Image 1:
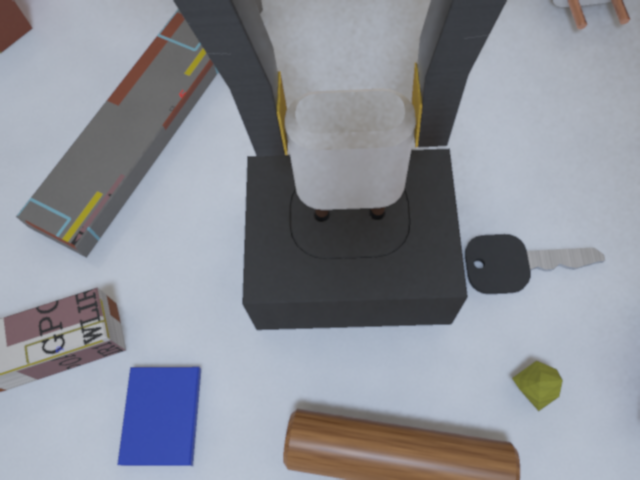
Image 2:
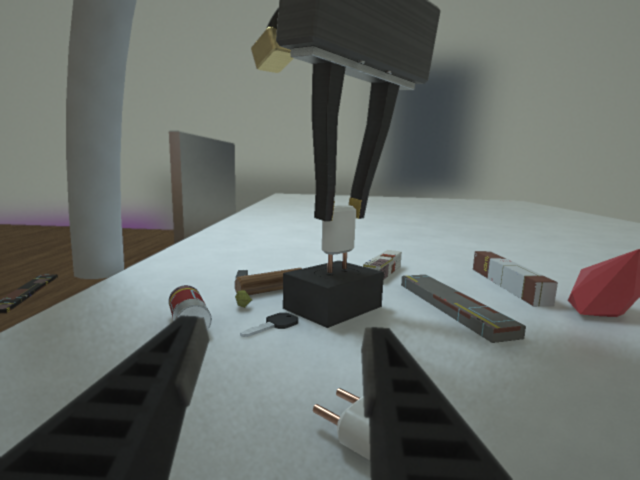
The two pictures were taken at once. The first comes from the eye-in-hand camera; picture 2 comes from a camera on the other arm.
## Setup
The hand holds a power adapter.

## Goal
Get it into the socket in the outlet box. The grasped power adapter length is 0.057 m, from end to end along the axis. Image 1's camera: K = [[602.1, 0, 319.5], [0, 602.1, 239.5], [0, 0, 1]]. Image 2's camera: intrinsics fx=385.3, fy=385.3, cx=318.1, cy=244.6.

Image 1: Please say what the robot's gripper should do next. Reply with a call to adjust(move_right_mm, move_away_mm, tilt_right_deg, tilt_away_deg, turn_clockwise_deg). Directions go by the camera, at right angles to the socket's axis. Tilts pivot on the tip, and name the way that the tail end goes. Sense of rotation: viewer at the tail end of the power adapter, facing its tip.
adjust(-0.2, -0.1, 0, 0, 0)
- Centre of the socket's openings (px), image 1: x=349, y=213
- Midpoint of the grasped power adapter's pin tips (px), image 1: x=350, y=210
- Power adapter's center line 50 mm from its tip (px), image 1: x=350, y=127
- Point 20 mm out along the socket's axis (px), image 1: x=349, y=185
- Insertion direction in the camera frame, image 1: [0.04, 0.40, 0.92]
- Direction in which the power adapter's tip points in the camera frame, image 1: [0.05, 0.39, 0.92]
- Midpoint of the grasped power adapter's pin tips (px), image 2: x=337, y=270
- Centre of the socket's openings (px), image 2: x=337, y=272
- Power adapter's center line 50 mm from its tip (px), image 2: x=339, y=214
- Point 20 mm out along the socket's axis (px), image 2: x=338, y=250
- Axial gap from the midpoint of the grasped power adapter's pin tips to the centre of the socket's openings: 1.9 mm
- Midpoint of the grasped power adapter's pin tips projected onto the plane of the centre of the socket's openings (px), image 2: x=337, y=272
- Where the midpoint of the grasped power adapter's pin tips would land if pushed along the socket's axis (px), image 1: x=349, y=213
